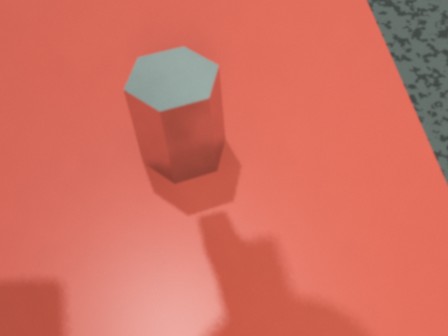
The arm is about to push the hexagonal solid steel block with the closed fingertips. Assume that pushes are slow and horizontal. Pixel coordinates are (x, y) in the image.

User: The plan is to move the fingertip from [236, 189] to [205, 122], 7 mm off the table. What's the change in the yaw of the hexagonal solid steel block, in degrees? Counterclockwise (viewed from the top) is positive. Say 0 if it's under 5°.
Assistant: 58
